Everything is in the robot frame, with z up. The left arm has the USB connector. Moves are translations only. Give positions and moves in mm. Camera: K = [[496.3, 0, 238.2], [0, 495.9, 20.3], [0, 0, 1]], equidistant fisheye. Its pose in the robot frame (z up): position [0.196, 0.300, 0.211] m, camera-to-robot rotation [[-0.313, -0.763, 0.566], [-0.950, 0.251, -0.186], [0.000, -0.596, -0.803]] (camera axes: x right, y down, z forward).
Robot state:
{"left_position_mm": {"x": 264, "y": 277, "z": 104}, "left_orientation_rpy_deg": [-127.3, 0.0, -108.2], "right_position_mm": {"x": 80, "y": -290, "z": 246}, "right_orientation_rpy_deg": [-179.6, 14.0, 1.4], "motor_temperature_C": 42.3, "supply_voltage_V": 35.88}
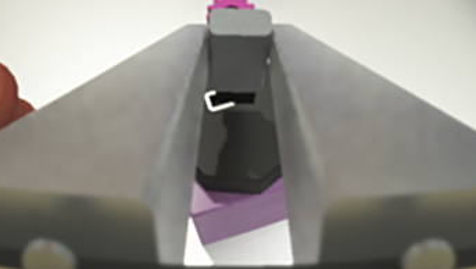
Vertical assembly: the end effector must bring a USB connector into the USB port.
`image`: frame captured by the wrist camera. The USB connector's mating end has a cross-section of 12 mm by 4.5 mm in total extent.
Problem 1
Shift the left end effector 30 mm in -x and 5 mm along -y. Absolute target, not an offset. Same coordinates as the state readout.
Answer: {"x": 234, "y": 272, "z": 104}
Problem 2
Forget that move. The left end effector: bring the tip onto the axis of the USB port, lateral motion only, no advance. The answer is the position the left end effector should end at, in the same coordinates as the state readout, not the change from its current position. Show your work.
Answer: Now at {"x": 264, "y": 277, "z": 104}
Move by {"x": 5, "y": 1, "z": 0}
x: 264 + 5 = 269
y: 277 + 1 = 278
z: 104 + 0 = 104
=> {"x": 269, "y": 278, "z": 104}
